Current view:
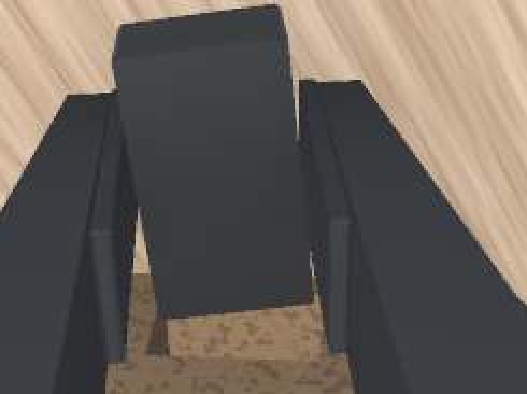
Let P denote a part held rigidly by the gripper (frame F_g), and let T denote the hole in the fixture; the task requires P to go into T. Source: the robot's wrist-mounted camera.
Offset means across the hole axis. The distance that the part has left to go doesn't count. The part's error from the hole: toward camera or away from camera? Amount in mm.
Away from camera, 0.9 mm.

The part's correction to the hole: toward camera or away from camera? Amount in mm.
Toward camera, 0.9 mm.

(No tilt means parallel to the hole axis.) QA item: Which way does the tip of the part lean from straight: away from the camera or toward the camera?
The tip leans 2° toward the camera.

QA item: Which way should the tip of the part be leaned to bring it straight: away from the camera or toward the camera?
The tip should be leaned 2° away from the camera.

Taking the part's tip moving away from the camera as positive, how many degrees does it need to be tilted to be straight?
2°

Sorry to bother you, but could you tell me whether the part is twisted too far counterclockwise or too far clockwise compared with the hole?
Counterclockwise

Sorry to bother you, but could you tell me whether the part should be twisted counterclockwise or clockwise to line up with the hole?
Clockwise

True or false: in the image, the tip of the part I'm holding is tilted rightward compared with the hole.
True

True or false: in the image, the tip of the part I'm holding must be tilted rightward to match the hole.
False

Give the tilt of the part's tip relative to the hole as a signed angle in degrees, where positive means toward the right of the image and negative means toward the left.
+4°
